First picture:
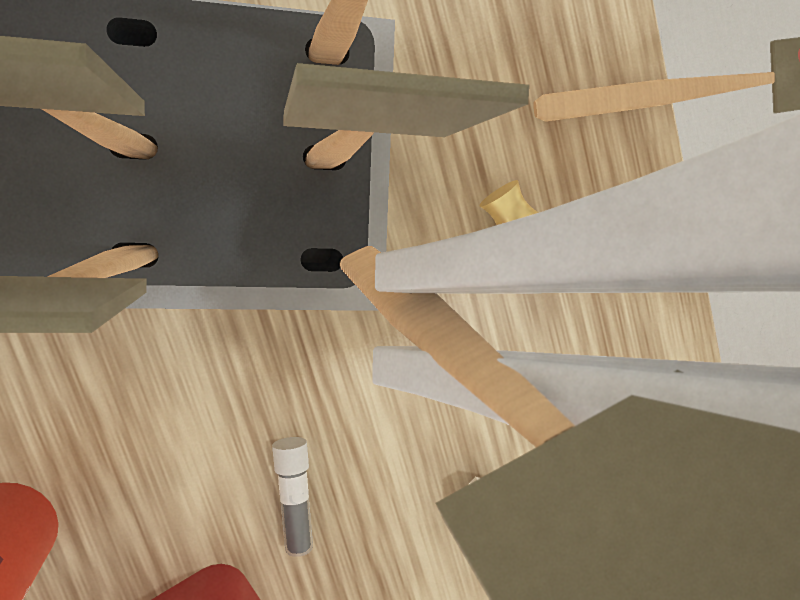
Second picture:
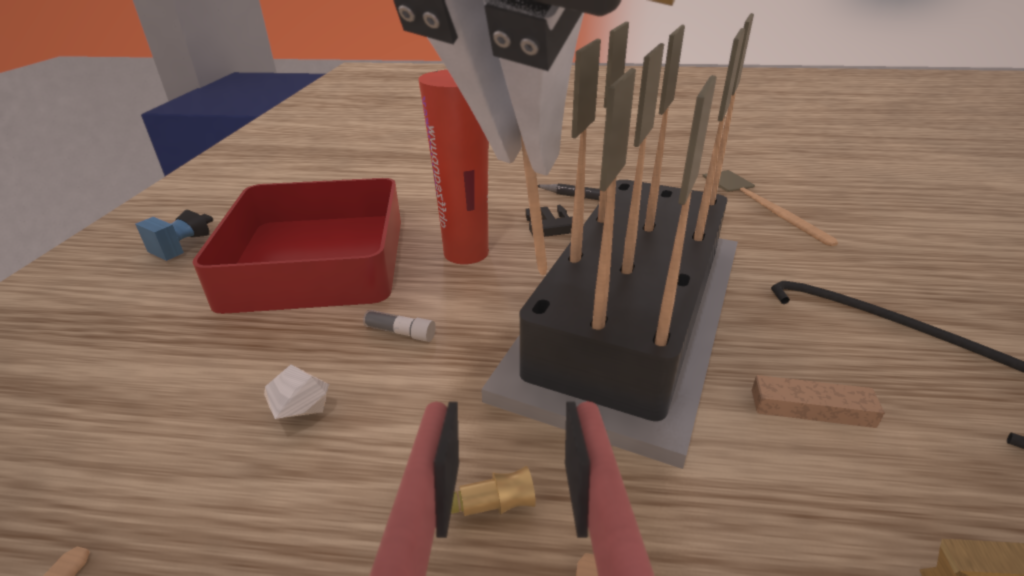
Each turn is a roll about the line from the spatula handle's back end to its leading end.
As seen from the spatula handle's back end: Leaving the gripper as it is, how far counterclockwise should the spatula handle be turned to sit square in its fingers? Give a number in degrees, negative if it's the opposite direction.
-29
